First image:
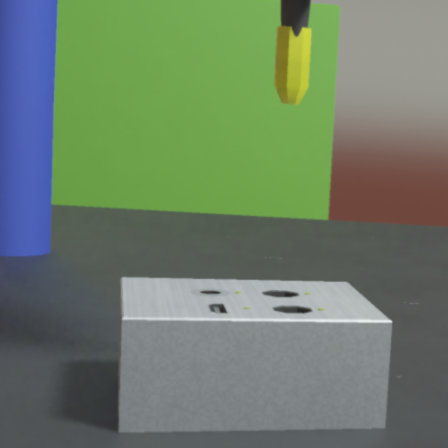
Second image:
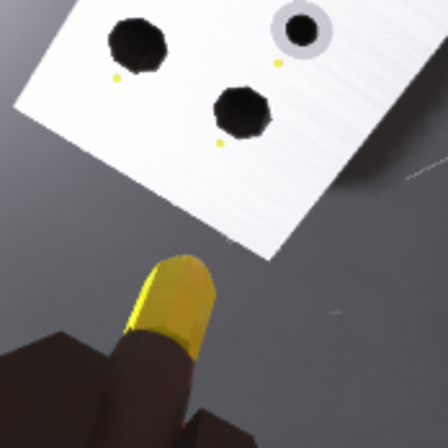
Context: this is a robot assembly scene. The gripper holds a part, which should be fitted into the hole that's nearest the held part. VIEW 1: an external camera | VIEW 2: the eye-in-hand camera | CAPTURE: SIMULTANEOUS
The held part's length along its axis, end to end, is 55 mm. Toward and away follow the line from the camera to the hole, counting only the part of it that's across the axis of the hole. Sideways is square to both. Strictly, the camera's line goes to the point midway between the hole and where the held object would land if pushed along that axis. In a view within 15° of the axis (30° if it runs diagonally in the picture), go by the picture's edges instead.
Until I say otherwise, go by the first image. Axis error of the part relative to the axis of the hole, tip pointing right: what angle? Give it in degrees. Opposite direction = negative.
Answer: 0
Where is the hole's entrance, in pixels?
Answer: (280, 293)
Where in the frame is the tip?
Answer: (290, 103)
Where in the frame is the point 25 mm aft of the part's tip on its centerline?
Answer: (294, 23)
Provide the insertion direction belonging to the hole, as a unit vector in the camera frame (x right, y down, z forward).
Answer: [-0.07, 0.99, 0.15]
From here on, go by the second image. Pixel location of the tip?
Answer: (188, 268)
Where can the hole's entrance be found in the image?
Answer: (242, 113)
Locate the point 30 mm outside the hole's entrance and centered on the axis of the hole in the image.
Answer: (218, 178)
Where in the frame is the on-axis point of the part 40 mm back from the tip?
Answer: (129, 432)
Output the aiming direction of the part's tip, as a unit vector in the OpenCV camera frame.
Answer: [0.00, -0.48, 0.87]
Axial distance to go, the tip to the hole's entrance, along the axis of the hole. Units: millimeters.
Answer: 61.3 mm
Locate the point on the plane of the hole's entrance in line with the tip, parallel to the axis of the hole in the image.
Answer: (243, 114)
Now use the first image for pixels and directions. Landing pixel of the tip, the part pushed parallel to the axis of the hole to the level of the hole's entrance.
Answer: (280, 293)
